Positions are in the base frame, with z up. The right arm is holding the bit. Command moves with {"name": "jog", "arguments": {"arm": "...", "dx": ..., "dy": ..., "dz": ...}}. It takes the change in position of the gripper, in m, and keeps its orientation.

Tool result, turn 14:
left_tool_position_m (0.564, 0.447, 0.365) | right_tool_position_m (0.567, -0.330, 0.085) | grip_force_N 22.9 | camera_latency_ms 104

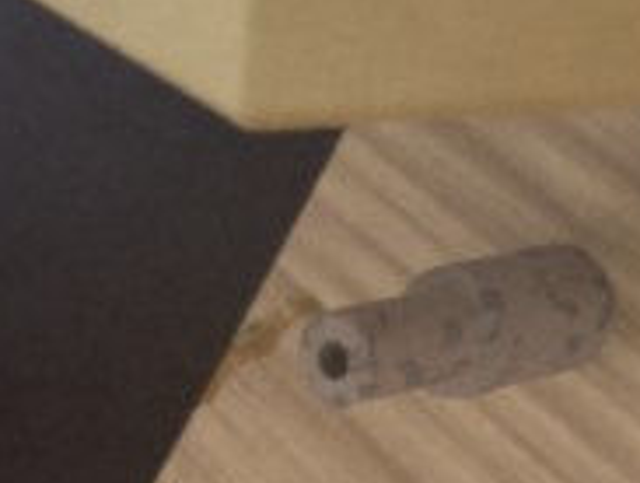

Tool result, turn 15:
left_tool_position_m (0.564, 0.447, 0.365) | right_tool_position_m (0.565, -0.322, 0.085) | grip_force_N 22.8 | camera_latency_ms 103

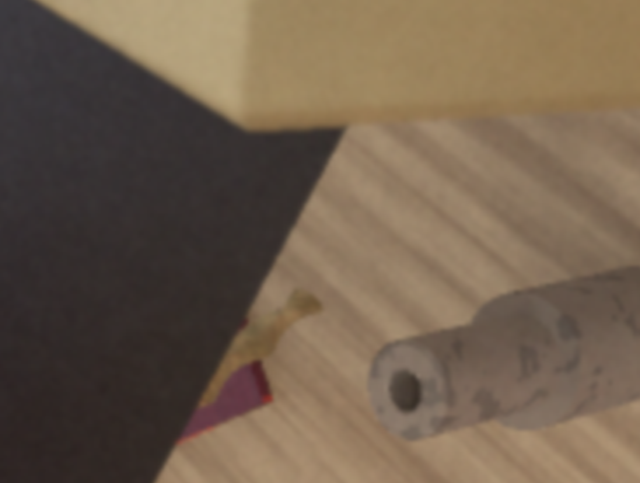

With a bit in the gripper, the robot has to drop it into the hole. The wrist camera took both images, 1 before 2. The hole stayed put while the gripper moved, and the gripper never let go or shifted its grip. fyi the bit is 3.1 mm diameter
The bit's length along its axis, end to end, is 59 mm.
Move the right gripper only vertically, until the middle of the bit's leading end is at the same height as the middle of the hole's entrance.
{"name": "jog", "arguments": {"arm": "right", "dx": 0.000, "dy": 0.000, "dz": -0.014}}
